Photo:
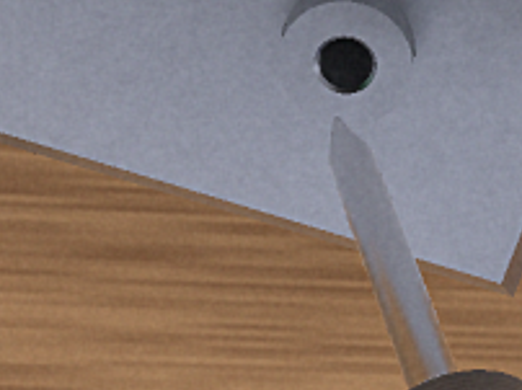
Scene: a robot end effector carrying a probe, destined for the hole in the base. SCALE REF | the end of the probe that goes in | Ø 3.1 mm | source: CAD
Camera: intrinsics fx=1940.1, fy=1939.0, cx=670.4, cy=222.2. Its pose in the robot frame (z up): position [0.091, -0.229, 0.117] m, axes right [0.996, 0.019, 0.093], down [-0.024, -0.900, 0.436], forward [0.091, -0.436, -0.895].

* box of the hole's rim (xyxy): [318, 39, 372, 90]
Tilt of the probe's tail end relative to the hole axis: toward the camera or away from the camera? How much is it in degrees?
11° away
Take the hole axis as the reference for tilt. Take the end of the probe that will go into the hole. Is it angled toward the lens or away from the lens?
Toward the lens
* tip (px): (336, 119)
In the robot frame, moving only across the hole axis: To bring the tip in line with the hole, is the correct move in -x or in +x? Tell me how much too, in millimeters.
0.1 mm +x
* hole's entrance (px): (345, 64)
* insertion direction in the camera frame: [-0.09, -0.44, 0.90]
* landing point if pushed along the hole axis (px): (344, 67)
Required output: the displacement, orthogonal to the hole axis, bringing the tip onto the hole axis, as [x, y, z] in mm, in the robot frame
[0.1, 0.2, 0.0]
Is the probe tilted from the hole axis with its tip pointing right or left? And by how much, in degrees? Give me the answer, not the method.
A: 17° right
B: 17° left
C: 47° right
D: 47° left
B
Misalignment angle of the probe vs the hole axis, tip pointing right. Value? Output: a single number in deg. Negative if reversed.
-17
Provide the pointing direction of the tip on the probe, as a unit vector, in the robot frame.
[-0.26, 0.24, -0.94]
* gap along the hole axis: 9.8 mm
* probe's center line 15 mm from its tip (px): (387, 257)
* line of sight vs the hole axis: 22°
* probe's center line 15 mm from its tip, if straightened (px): (321, 213)
